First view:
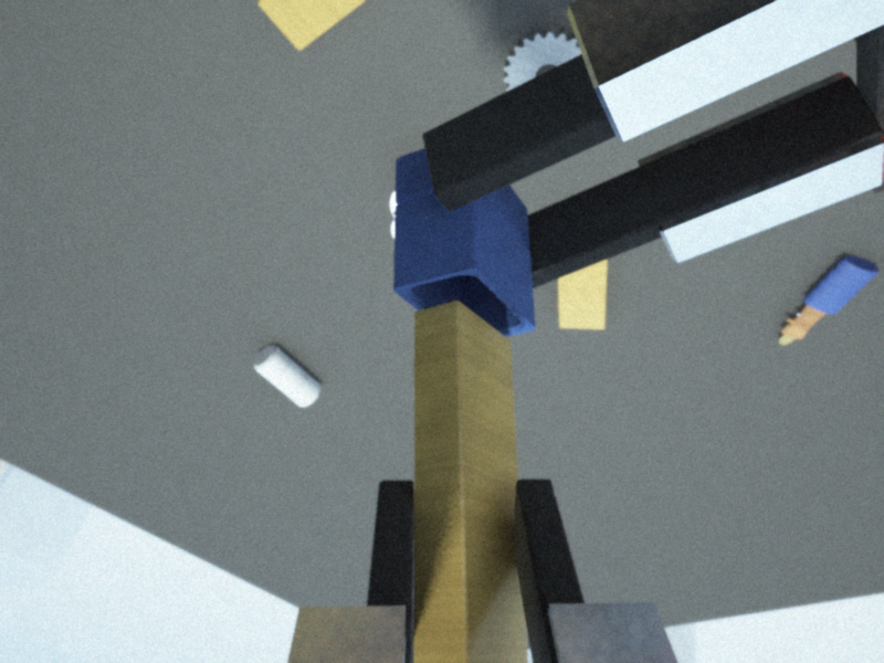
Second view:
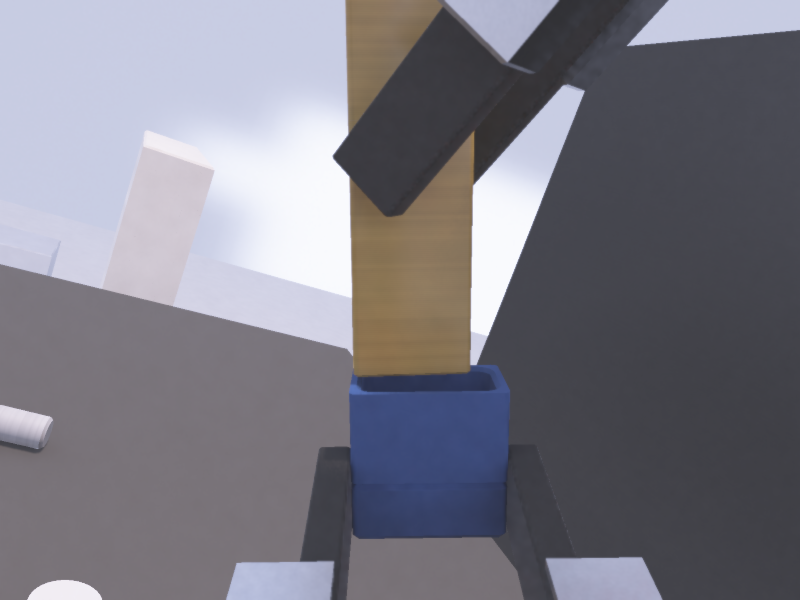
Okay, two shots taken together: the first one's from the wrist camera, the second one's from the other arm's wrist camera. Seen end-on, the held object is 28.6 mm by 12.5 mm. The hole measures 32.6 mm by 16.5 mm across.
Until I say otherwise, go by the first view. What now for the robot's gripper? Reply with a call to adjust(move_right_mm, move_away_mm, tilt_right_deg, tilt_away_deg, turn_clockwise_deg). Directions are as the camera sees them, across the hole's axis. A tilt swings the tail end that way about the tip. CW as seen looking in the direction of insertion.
adjust(1.1, -5.1, 0, 0, 4)
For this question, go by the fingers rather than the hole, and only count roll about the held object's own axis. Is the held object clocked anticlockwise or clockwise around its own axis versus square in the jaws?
anticlockwise
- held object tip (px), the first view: (464, 326)
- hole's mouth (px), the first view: (468, 310)
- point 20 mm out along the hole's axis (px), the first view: (470, 388)
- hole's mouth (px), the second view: (427, 378)
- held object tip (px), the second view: (410, 368)
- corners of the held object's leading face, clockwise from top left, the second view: (355, 363), (460, 359), (468, 373), (356, 377)
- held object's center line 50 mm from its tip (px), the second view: (409, 164)
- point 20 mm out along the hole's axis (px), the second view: (427, 299)
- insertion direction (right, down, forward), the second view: [0.01, 0.98, 0.21]
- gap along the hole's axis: 2 mm
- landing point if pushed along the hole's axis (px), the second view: (410, 374)
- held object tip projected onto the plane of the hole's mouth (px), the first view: (464, 319)
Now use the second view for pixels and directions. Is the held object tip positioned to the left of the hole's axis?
yes
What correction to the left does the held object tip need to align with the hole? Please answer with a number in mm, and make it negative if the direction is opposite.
-4
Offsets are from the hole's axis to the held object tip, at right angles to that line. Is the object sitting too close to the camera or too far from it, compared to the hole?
Too far
